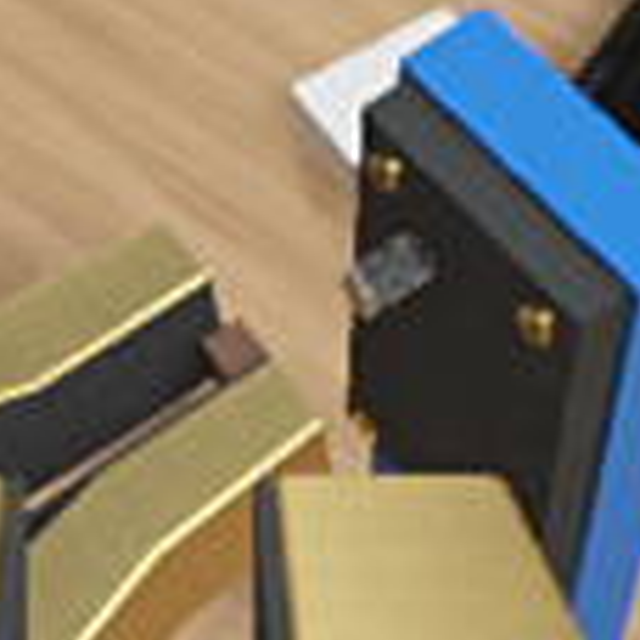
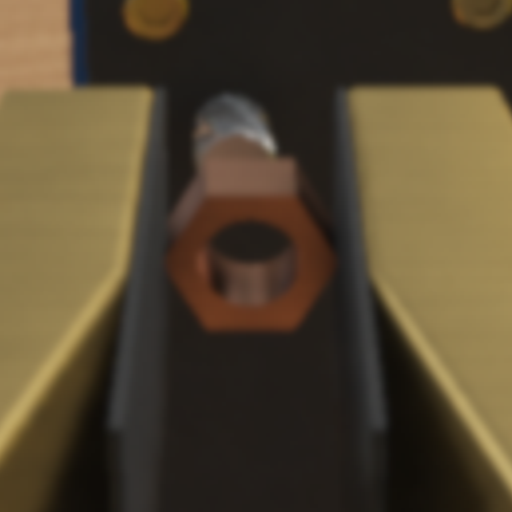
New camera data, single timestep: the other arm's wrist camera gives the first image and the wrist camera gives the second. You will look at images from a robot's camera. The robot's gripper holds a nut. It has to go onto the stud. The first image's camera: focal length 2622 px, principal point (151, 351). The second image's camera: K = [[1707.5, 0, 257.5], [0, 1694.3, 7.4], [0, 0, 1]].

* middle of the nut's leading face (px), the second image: (250, 223)
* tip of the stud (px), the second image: (237, 169)
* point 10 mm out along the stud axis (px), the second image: (246, 218)
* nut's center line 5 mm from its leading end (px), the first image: (221, 379)
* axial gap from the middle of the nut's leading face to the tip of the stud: 13.8 mm
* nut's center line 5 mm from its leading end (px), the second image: (250, 262)
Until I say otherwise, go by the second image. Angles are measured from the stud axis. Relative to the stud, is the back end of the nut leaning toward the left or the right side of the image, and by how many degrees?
Toward the left side, 5 degrees
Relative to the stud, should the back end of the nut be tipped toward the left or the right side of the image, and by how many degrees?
Toward the right side, 5 degrees
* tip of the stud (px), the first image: (355, 295)
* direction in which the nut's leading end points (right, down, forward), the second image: [0.00, -0.37, 0.93]
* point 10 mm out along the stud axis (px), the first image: (285, 342)
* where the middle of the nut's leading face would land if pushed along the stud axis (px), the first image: (355, 289)
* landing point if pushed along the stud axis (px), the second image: (237, 154)
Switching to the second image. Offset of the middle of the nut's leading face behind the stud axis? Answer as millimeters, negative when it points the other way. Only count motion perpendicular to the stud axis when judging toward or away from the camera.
-1.1
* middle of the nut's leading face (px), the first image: (258, 355)
